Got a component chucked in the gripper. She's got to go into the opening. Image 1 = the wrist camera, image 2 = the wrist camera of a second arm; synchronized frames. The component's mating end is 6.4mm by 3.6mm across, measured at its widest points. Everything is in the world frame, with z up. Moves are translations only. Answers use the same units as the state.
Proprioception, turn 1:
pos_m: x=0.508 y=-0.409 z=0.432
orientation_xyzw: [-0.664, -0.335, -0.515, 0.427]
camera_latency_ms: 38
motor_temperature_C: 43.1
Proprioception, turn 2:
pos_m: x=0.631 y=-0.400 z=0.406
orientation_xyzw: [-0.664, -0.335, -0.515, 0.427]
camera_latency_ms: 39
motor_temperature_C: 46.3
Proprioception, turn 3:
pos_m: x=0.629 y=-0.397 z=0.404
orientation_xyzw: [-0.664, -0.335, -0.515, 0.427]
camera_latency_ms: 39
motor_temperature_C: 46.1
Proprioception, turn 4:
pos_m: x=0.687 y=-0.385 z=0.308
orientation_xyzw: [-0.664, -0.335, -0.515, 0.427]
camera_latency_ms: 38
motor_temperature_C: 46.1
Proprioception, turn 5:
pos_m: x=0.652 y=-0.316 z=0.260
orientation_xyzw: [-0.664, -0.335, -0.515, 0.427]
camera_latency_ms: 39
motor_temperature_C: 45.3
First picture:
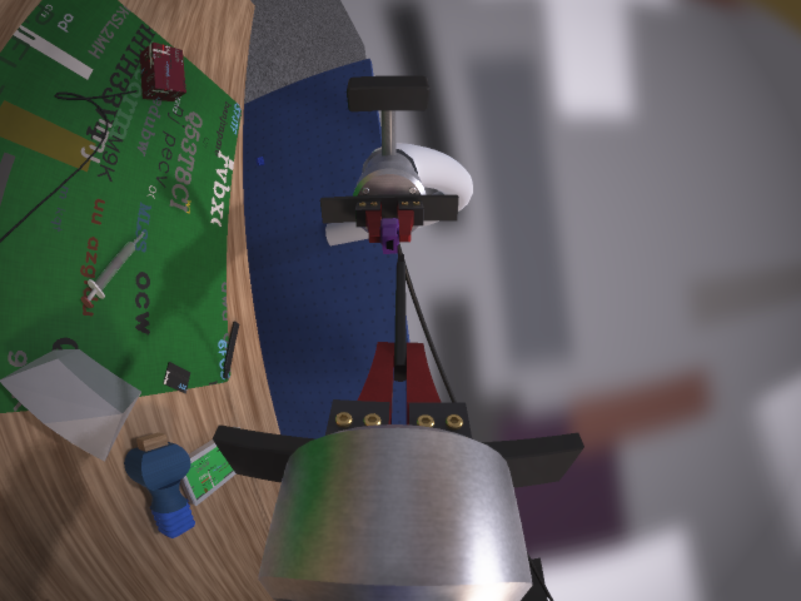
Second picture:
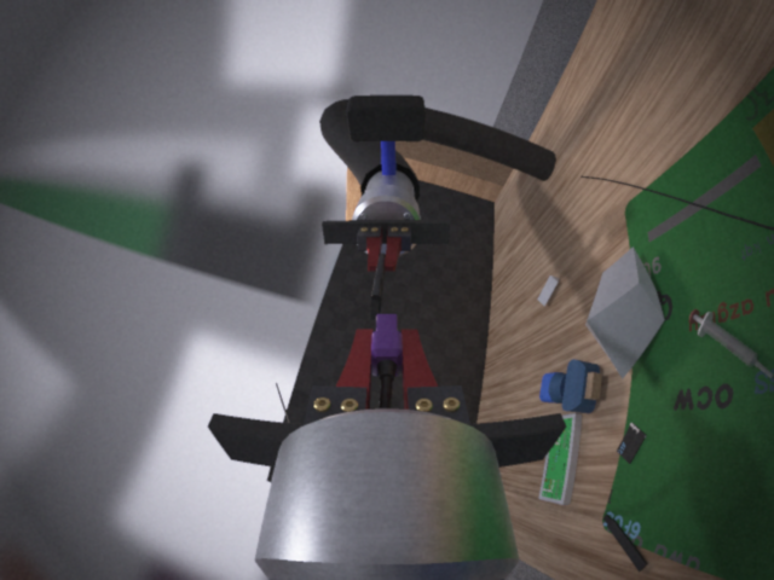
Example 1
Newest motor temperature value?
45.3 C
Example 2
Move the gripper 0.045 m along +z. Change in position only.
x=0.000 y=0.000 z=0.045
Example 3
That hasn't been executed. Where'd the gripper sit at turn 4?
x=0.687 y=-0.385 z=0.308
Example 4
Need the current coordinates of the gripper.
x=0.652 y=-0.316 z=0.260
